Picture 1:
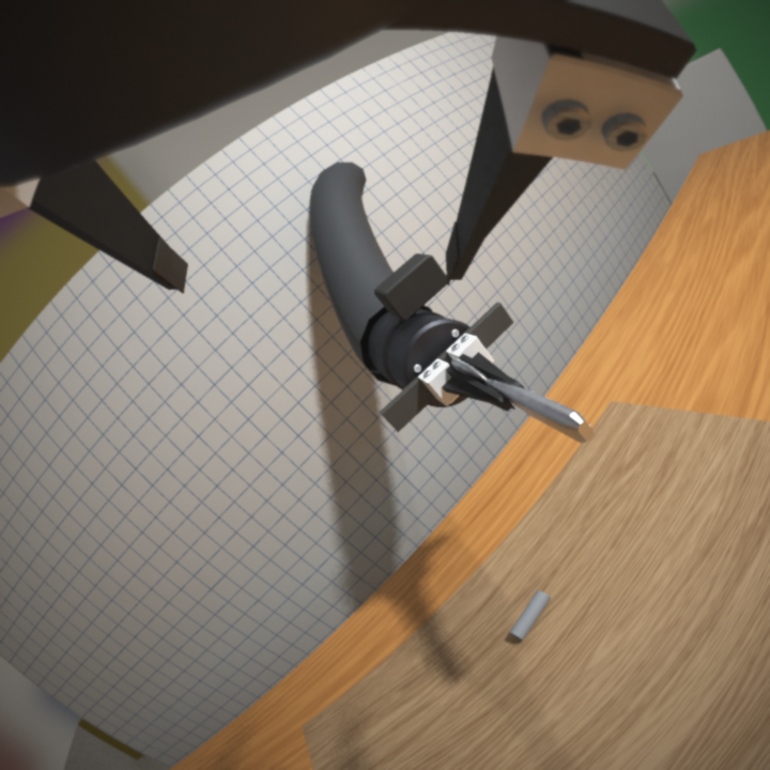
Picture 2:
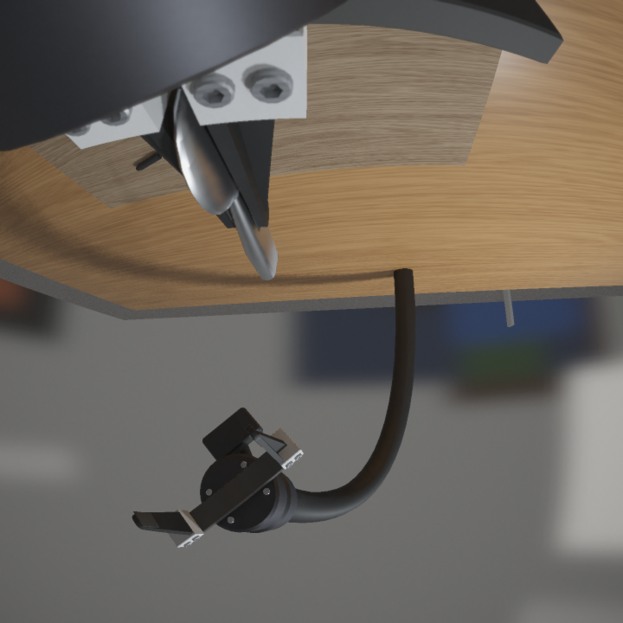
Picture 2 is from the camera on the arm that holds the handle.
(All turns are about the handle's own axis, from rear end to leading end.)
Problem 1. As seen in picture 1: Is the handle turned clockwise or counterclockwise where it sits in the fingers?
counterclockwise
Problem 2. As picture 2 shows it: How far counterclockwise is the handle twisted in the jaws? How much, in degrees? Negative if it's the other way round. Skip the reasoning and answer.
-8
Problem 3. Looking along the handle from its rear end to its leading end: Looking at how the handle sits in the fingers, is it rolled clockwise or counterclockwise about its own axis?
clockwise
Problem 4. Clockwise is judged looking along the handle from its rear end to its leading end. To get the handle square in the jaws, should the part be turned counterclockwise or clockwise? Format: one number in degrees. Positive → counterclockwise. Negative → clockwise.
8
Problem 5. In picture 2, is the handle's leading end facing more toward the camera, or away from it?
away
